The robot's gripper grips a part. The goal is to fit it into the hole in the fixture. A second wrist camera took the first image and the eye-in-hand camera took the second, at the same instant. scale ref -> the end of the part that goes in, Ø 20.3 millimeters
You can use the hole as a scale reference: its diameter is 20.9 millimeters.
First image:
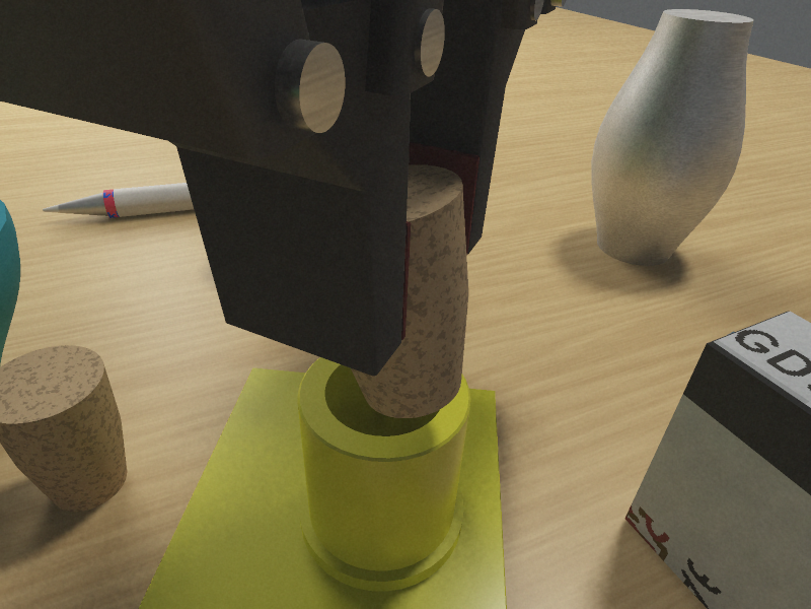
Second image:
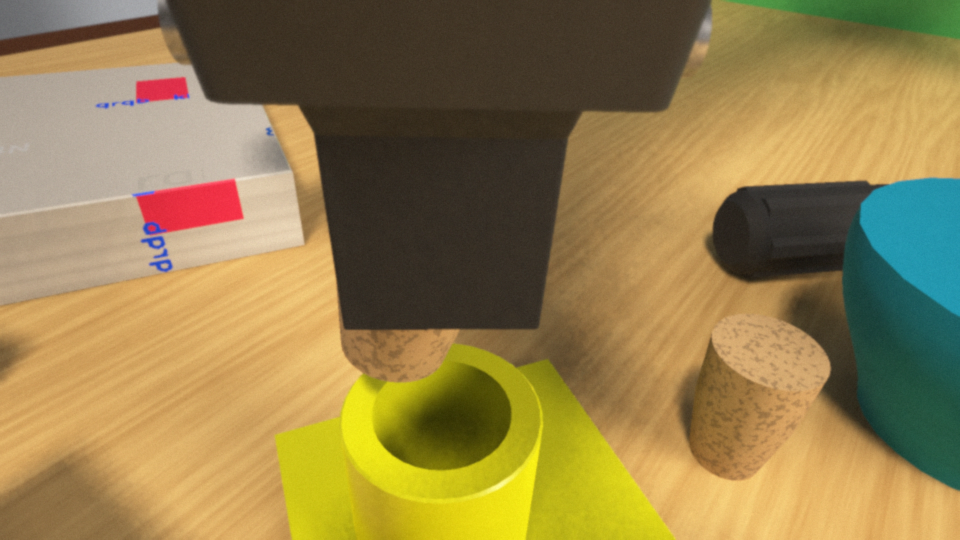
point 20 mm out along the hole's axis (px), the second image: (442, 307)
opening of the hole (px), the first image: (384, 390)
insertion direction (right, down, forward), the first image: [-0.04, 0.81, 0.58]

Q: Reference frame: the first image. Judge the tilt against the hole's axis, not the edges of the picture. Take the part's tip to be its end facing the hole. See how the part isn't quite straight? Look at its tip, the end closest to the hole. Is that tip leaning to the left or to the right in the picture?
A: Right

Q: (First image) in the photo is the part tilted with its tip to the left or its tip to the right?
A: right
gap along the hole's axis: 8.9 mm
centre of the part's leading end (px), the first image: (412, 383)

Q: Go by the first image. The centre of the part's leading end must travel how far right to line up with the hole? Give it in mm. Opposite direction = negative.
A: -4.5
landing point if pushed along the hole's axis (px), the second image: (396, 386)
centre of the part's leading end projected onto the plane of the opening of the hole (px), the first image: (409, 422)
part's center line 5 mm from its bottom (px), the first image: (407, 357)

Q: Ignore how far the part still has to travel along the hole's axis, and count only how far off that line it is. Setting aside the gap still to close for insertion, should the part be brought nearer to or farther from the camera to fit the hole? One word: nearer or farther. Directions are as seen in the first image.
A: farther

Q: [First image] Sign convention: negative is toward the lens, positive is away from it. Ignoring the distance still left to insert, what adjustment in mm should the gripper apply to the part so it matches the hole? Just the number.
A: 7.3
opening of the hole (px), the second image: (442, 410)
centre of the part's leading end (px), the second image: (394, 344)

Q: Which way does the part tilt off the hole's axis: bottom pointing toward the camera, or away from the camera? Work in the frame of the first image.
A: toward

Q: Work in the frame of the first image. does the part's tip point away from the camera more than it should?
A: no

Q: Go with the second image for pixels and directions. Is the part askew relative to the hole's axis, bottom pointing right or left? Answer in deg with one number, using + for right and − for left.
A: -11
